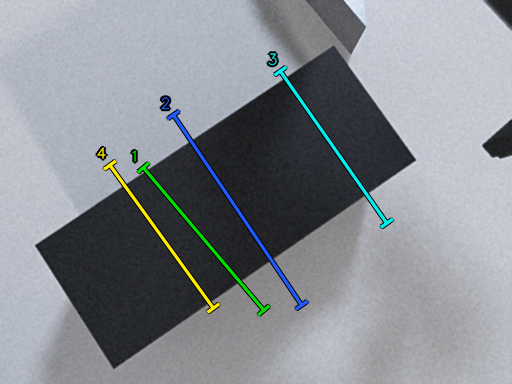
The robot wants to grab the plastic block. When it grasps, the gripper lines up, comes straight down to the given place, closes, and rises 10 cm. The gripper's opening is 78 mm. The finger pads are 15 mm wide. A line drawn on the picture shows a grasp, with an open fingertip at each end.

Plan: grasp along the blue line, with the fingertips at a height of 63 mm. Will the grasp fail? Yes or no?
Yes

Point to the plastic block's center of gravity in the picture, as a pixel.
[231, 206]
